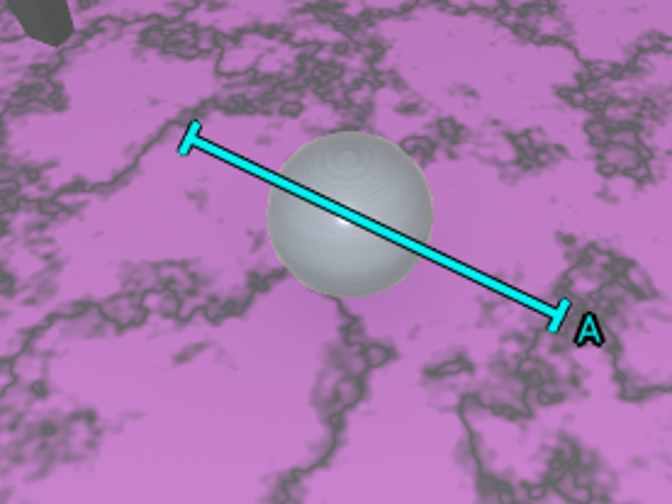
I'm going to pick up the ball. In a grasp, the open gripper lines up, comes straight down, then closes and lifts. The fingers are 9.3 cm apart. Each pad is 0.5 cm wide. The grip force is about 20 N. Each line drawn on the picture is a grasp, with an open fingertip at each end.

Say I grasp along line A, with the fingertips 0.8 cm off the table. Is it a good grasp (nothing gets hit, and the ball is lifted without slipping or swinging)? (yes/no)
yes
